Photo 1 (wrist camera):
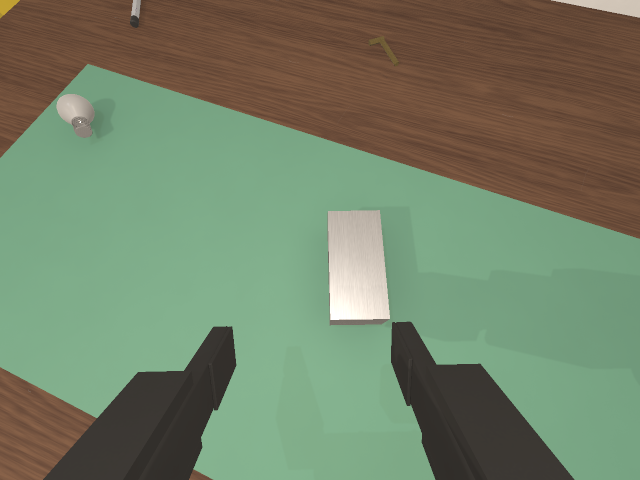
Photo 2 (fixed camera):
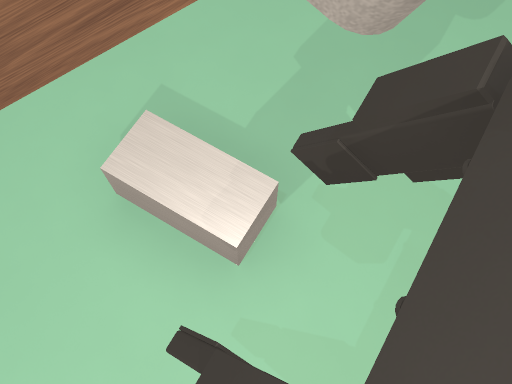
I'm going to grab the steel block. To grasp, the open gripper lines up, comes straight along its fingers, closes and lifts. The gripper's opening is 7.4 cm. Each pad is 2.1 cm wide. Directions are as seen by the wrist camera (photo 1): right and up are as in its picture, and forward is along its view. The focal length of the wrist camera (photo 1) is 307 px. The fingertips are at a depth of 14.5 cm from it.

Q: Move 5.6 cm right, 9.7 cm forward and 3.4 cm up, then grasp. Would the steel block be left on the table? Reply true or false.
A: true
